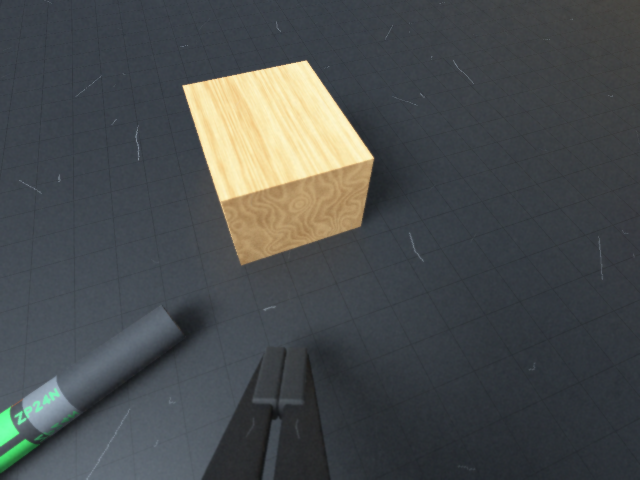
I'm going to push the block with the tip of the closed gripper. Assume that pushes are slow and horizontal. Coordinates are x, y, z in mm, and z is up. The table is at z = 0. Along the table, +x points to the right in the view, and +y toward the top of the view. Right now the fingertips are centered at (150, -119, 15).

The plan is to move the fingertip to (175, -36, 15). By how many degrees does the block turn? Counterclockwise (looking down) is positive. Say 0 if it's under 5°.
24
